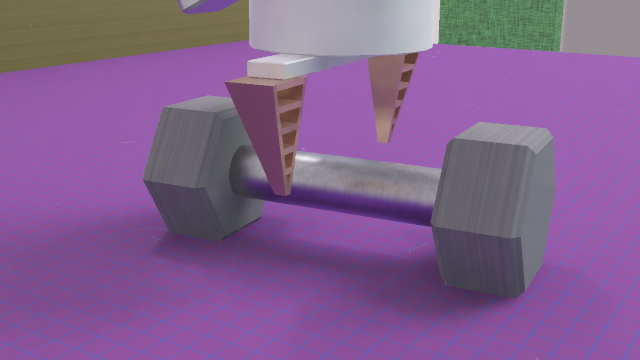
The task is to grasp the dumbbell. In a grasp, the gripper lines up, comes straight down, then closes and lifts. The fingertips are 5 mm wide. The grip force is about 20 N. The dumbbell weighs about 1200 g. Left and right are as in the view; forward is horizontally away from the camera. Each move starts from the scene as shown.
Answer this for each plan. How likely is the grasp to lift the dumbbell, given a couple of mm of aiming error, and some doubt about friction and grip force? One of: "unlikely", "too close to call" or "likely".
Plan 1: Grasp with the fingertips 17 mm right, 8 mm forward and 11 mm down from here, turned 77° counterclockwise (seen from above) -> unlikely
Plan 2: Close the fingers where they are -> unlikely
